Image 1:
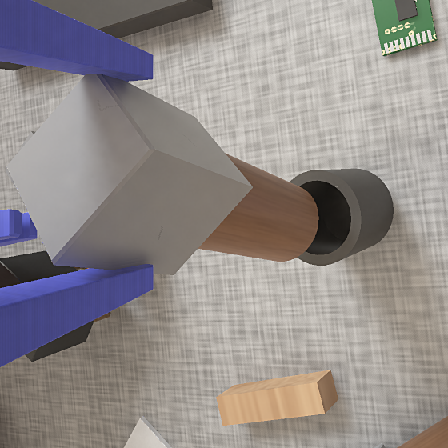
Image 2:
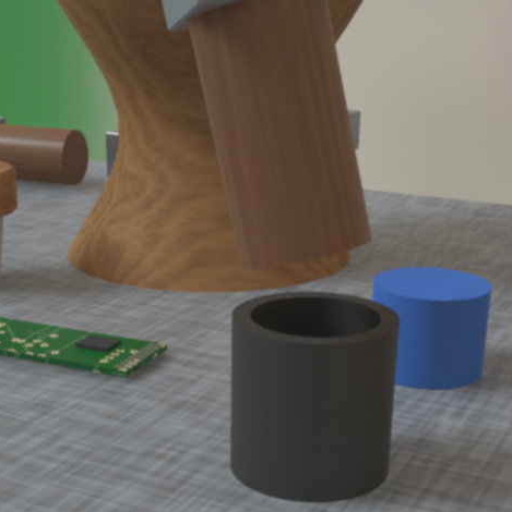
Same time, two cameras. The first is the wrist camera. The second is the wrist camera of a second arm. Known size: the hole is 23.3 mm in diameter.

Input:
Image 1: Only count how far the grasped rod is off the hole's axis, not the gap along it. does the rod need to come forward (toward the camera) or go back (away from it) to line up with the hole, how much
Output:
forward, 4.1 mm
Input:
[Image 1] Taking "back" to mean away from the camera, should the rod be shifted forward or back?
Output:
forward
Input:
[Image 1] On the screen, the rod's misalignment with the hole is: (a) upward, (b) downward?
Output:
(a) upward
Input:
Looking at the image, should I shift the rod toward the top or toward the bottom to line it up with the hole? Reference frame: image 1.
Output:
Shift it toward the bottom of the image.
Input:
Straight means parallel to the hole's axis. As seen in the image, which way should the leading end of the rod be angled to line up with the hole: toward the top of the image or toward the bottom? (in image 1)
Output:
top
